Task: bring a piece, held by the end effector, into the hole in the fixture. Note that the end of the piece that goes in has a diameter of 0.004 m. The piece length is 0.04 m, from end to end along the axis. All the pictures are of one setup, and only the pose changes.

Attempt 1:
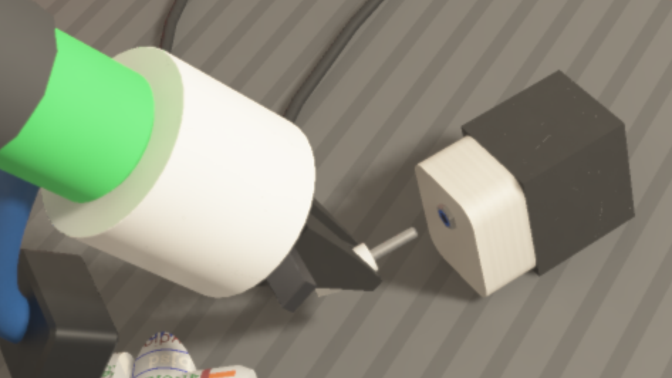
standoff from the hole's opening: 11 mm

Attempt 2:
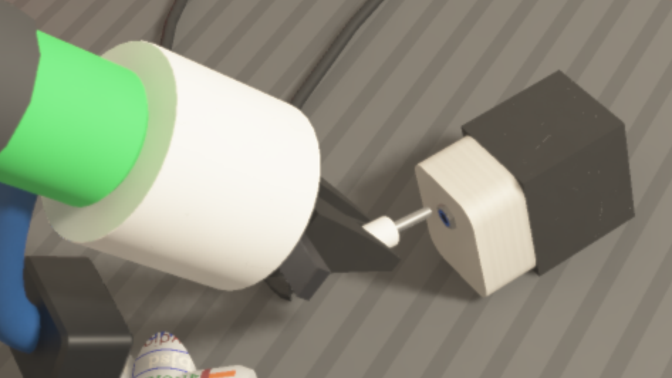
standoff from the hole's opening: 5 mm

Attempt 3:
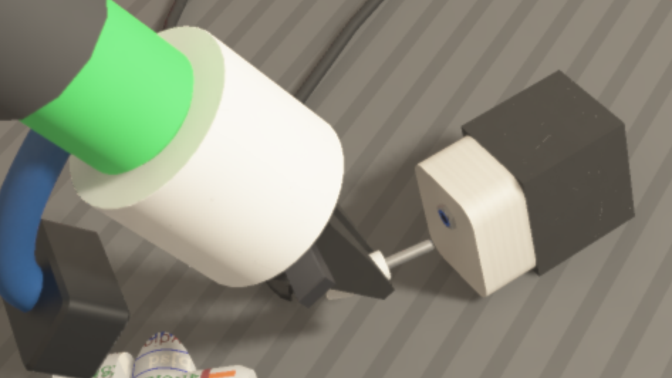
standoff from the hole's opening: 9 mm

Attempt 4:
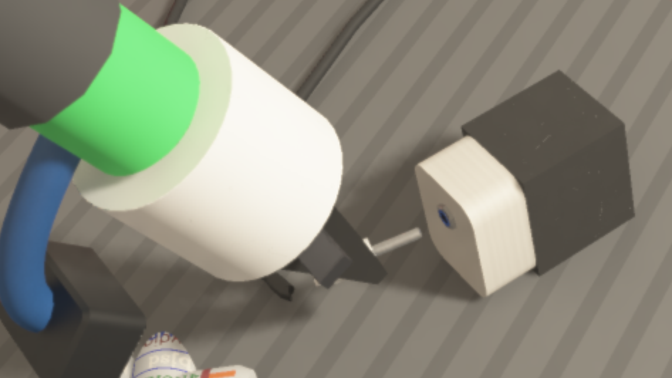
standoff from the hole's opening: 10 mm

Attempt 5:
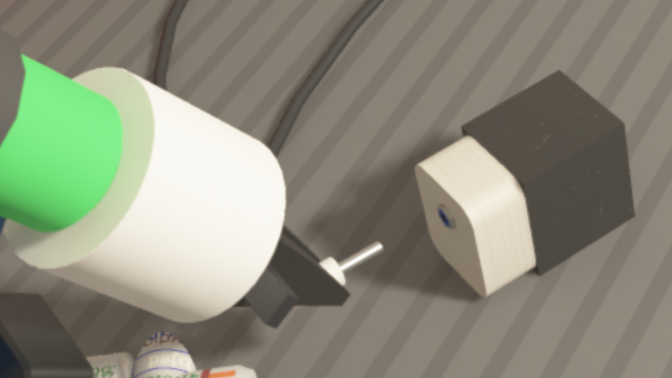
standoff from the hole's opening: 25 mm

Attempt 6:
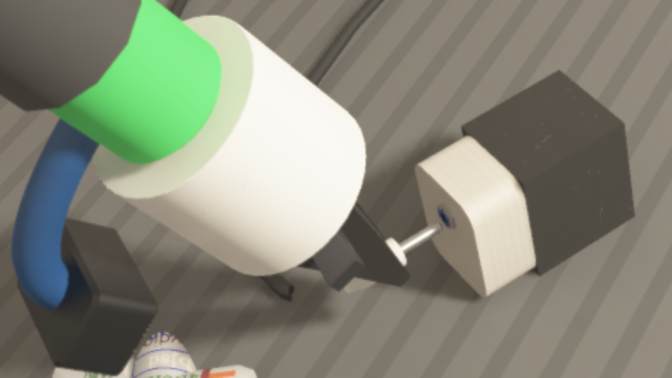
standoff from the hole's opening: 2 mm

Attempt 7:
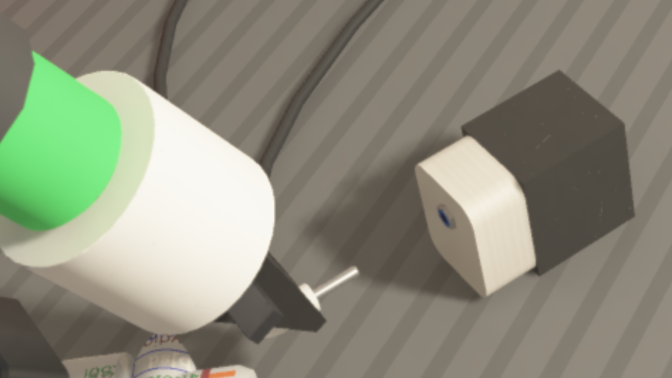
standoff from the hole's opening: 36 mm
